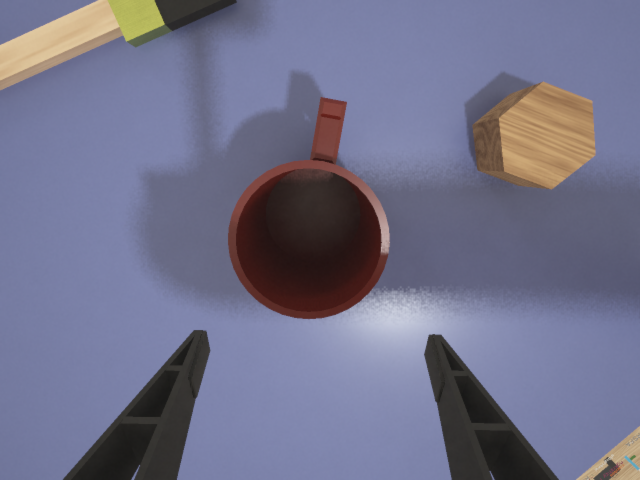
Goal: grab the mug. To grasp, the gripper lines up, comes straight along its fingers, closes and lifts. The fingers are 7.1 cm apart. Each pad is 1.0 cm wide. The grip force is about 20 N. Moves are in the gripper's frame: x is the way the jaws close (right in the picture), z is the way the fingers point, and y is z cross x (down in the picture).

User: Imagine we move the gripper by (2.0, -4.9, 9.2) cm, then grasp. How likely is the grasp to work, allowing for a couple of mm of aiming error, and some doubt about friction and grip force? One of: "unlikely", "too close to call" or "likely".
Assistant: unlikely

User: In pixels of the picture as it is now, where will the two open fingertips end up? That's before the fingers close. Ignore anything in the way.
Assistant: (287, 104) and (449, 107)

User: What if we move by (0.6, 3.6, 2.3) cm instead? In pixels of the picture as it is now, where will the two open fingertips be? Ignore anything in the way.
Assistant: (246, 356) and (415, 359)

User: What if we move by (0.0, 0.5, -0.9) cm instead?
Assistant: (204, 374) and (429, 378)
